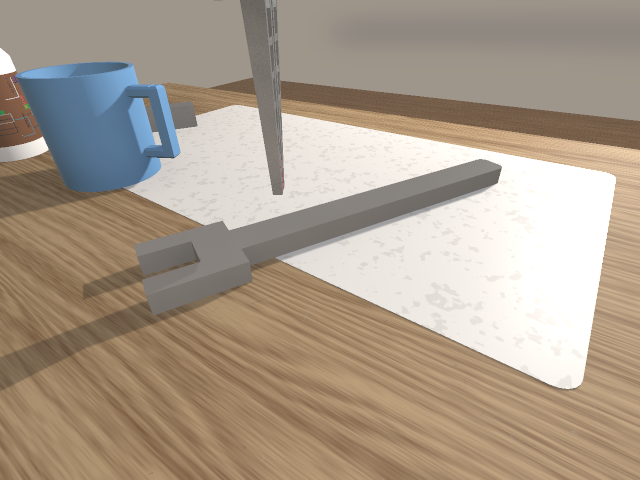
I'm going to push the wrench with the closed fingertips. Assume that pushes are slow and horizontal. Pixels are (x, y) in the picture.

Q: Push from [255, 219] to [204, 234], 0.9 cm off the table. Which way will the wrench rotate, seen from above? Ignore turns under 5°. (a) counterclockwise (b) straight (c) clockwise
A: b
